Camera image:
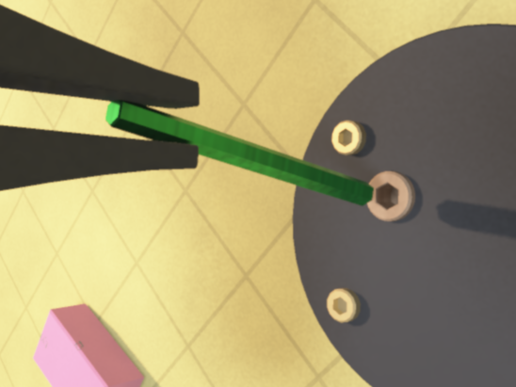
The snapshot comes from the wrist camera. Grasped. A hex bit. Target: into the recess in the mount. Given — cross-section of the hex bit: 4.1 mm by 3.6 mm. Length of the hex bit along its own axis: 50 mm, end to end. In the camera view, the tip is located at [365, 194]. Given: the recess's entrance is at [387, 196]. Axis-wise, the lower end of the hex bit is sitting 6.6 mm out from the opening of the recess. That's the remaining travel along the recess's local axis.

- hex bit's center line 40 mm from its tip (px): [175, 131]
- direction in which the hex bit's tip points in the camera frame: [0.81, 0.20, 0.55]
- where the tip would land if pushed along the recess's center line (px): [386, 193]
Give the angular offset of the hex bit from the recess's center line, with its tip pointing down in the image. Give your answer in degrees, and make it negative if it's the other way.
+14
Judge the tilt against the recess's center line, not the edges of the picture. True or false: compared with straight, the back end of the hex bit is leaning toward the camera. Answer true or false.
false
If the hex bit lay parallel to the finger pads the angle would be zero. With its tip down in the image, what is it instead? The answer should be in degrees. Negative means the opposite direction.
+11
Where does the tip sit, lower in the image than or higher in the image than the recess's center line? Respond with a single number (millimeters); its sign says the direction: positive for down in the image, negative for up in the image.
-0.5
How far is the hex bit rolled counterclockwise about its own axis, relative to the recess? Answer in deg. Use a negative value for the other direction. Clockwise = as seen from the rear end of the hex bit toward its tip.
+2
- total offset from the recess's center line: 0.5 mm
